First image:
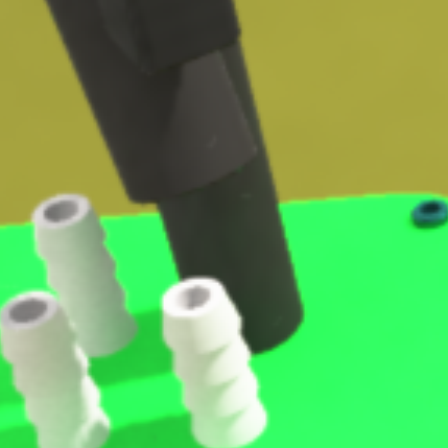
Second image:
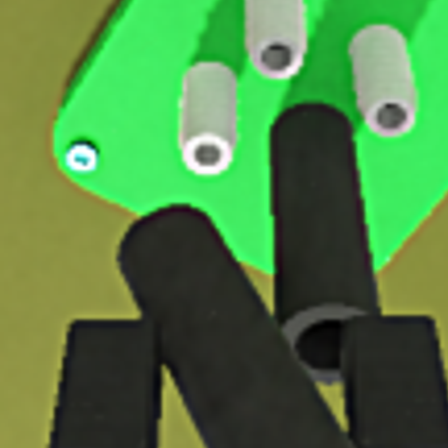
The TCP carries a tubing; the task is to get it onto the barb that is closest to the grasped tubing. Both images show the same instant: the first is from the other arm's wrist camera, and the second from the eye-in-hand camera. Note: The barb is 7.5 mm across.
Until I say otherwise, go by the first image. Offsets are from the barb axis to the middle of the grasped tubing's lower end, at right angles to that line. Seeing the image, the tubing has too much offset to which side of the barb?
The right
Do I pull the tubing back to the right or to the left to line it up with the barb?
left
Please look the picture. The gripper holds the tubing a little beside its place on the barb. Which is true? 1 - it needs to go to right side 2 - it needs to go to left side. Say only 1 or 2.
2
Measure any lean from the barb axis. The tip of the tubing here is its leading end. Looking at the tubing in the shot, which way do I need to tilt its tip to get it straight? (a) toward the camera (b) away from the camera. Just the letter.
b
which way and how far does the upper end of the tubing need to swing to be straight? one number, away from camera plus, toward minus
-20°
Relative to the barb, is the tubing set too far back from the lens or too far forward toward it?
Too far forward toward the lens, 4 mm.
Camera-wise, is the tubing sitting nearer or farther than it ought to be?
nearer
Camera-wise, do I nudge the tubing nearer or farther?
farther
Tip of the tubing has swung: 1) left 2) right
2
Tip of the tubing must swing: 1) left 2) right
1
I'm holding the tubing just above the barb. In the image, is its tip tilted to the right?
Yes
